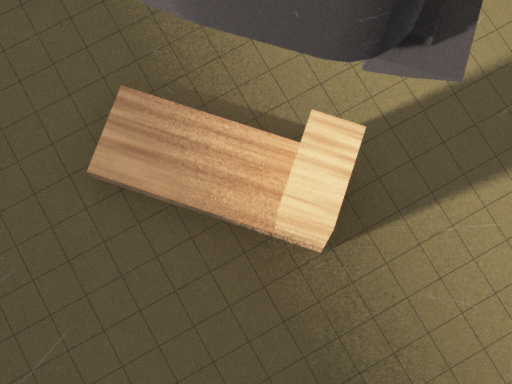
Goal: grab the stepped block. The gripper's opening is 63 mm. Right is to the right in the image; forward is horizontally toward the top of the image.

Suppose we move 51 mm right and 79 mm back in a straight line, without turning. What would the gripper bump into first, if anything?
Nothing
